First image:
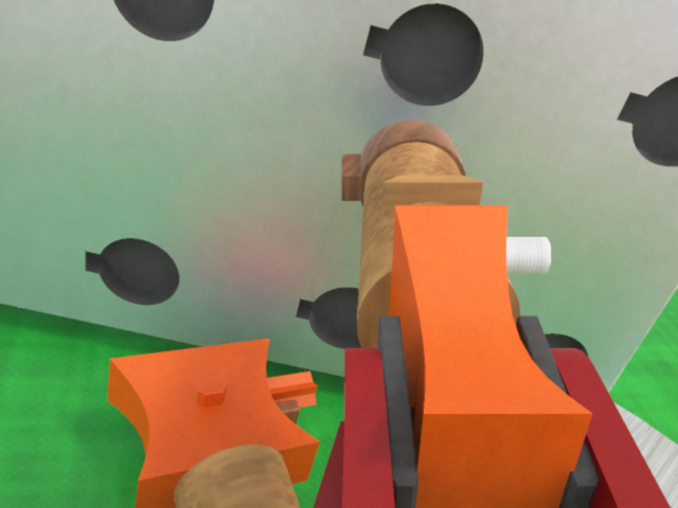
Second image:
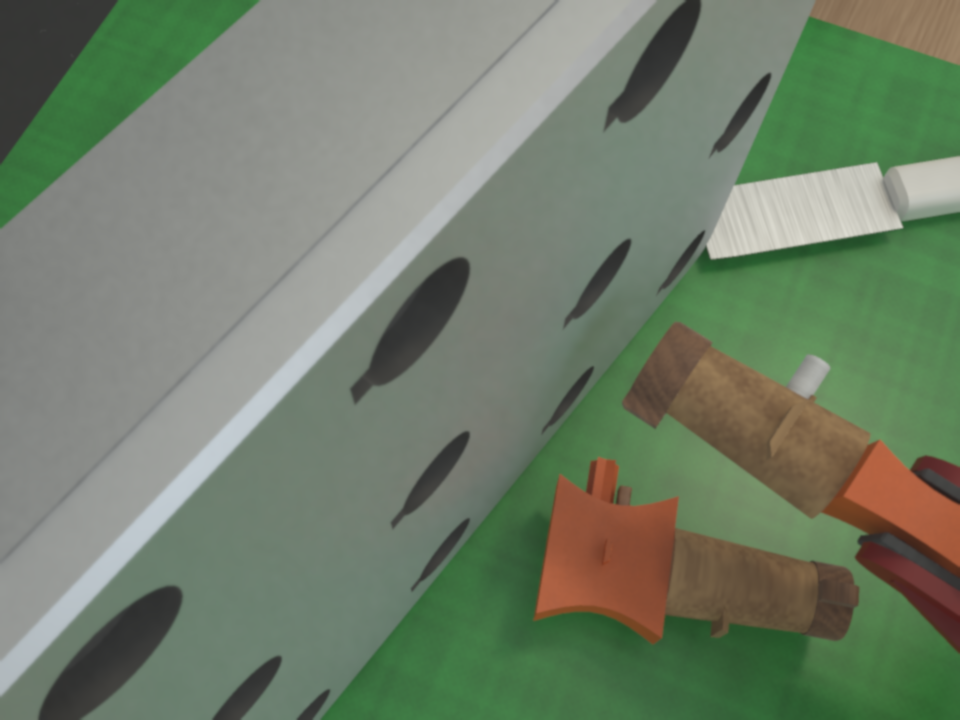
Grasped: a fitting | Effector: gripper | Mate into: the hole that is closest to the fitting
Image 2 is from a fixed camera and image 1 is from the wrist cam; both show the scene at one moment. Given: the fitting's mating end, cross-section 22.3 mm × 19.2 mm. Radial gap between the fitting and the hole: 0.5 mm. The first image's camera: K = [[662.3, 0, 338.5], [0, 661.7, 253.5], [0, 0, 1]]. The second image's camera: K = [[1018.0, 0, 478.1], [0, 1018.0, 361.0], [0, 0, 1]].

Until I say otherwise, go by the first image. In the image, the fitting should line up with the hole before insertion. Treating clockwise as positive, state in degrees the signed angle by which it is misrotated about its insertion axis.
-13°
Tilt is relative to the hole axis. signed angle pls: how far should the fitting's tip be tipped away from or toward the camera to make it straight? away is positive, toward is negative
+2°
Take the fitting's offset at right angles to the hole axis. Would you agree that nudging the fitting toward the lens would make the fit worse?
No
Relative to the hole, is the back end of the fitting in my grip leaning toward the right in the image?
Yes
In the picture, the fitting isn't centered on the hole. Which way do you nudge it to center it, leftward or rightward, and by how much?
Rightward, 6.8 mm
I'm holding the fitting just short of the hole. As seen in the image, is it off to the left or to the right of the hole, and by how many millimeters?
To the left, 6.8 mm
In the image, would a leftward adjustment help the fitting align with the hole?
No
